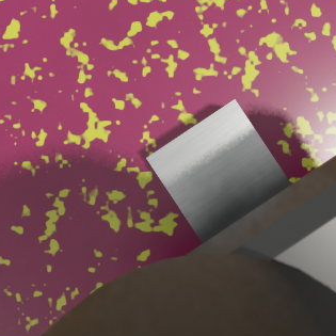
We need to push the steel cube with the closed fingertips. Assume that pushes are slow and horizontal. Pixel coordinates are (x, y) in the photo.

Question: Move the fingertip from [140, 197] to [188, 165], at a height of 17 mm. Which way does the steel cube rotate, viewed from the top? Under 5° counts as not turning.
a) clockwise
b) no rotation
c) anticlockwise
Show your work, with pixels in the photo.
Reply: In the photo, it goes mostly right.
The center of mass is at [223, 170].
The push's line passes above the center of mass.
Pushing right, above the center of mass, turns it clockwise.
Answer: a
